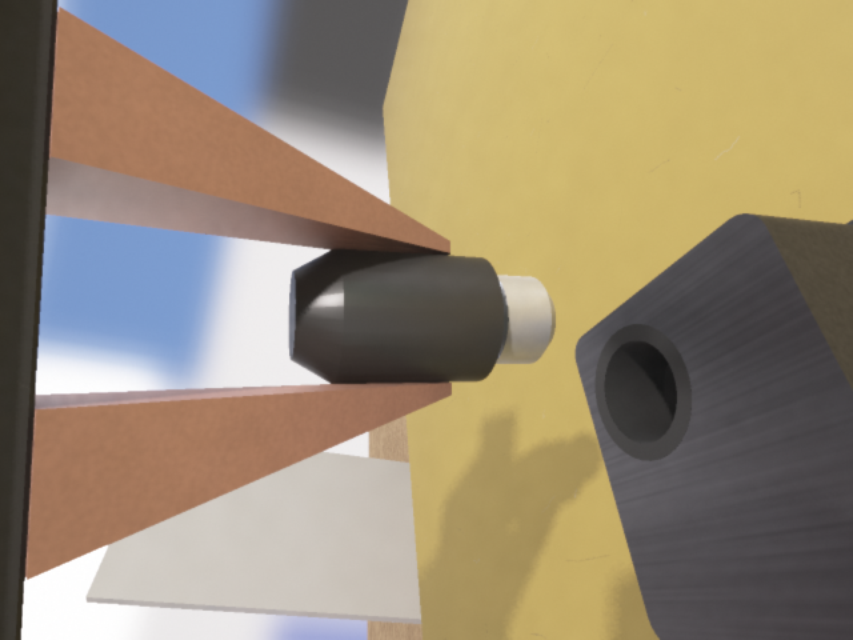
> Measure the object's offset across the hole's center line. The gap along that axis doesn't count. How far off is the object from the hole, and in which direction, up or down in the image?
13.2 mm up
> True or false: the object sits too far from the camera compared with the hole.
True
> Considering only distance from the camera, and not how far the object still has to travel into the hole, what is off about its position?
It is too far from the camera
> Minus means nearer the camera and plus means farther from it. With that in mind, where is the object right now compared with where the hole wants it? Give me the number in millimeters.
+16.6 mm
